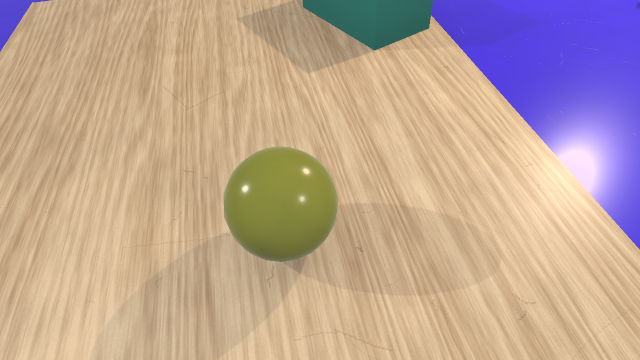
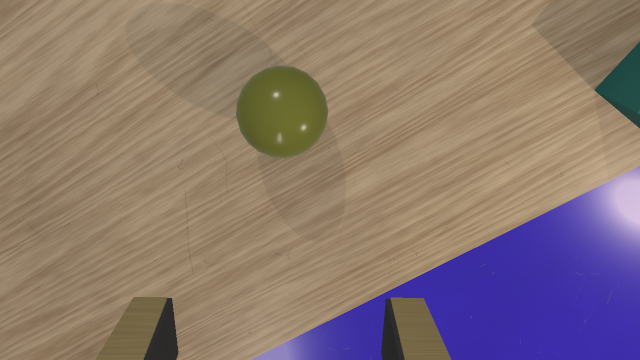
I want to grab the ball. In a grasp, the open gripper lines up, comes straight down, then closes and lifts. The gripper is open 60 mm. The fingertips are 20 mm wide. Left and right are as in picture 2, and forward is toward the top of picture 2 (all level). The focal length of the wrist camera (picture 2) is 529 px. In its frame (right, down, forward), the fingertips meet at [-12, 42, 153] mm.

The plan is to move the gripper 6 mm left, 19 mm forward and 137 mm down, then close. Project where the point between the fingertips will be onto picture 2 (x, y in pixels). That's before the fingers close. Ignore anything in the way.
[279, 117]

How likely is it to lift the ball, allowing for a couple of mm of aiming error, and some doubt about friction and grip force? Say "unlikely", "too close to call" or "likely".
likely

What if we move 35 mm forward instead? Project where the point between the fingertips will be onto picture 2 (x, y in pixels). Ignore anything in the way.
[275, 219]
